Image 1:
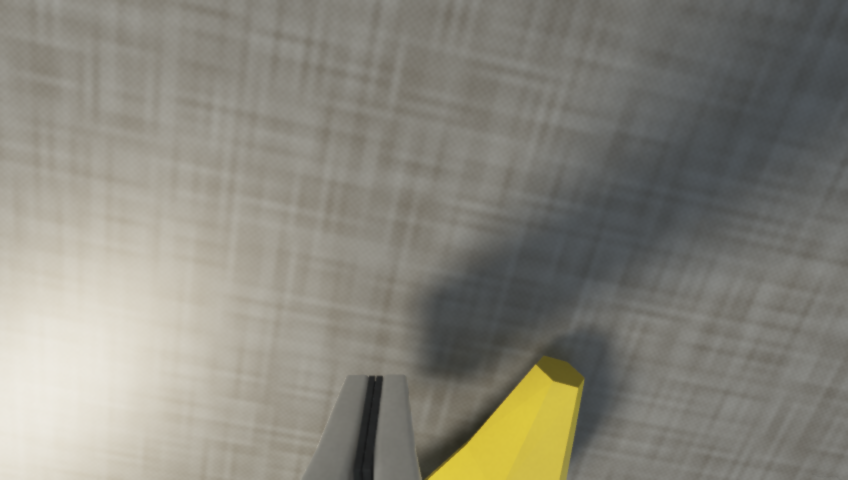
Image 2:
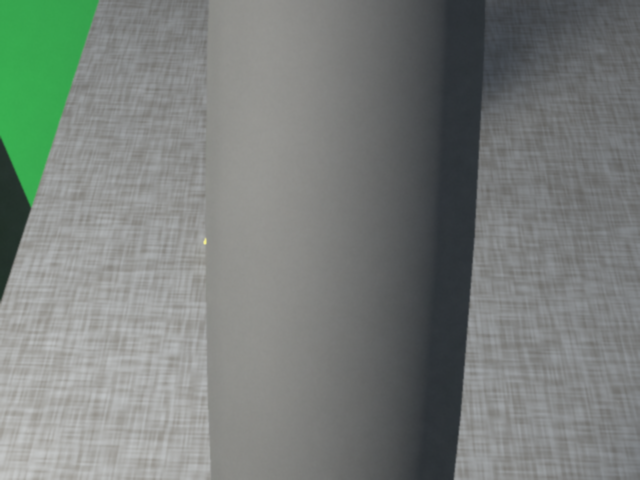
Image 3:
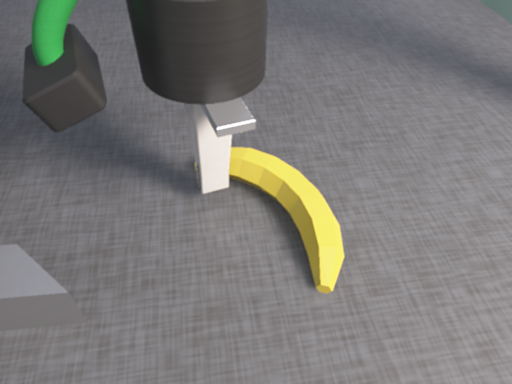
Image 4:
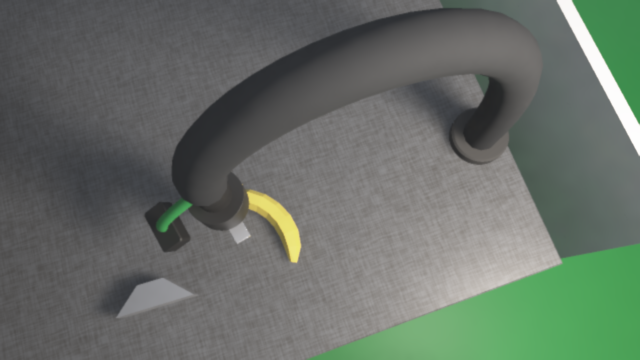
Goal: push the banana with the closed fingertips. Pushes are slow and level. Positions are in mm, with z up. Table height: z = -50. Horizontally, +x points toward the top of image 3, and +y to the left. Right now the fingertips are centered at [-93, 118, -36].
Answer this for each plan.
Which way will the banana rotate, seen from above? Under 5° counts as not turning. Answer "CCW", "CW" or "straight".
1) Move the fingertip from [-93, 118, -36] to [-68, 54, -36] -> CW
